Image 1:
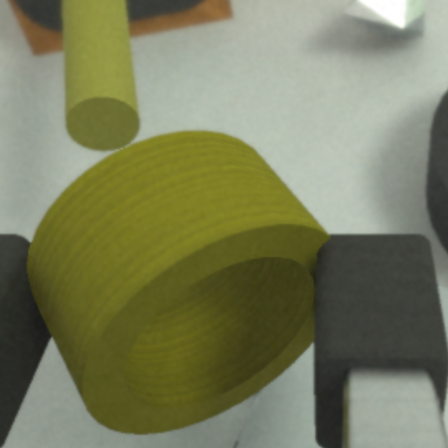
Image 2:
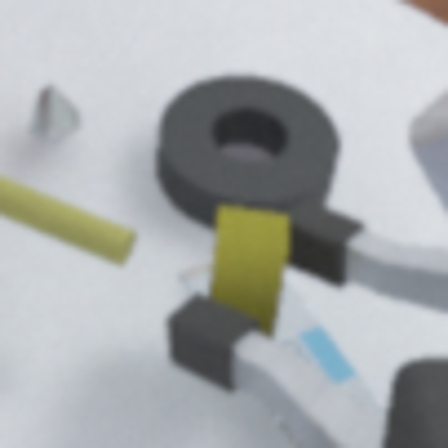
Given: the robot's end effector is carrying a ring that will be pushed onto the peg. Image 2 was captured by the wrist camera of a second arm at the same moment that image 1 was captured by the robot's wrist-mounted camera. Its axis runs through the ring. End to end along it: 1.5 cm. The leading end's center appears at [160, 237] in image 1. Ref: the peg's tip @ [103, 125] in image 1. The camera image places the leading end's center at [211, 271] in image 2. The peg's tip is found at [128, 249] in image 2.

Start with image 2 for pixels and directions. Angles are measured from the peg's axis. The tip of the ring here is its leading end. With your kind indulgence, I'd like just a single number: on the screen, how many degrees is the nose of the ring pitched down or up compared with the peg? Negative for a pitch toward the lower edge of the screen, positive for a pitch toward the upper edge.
-15°
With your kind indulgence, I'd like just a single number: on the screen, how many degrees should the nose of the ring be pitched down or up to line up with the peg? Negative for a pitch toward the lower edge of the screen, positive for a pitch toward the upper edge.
+15°
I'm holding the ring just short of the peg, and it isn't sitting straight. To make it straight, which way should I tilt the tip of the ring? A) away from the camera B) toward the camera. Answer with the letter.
A
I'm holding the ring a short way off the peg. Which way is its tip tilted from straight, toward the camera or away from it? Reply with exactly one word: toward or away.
toward
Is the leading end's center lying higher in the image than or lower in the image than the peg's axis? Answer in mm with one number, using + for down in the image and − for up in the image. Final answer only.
-2.6
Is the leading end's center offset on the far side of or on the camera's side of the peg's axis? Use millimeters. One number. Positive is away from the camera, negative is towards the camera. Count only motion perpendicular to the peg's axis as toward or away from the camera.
4.4
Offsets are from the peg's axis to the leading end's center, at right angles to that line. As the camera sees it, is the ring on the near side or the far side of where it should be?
the far side
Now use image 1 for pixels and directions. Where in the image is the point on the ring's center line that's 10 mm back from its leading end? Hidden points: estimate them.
[202, 300]
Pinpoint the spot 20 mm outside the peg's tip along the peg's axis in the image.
[112, 251]
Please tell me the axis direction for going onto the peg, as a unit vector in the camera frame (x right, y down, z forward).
[-0.25, -0.75, 0.61]
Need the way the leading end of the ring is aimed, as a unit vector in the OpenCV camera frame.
[-0.56, -0.63, 0.54]
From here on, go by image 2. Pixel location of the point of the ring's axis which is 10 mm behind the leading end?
[256, 277]
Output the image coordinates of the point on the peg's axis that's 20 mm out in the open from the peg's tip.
[211, 284]
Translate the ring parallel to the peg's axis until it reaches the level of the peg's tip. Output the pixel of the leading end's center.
[137, 240]
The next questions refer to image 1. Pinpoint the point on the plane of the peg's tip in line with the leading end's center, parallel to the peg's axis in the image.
[146, 128]
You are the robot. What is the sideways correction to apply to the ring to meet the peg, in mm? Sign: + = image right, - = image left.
-5.0 mm
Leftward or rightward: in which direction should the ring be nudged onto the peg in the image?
Leftward
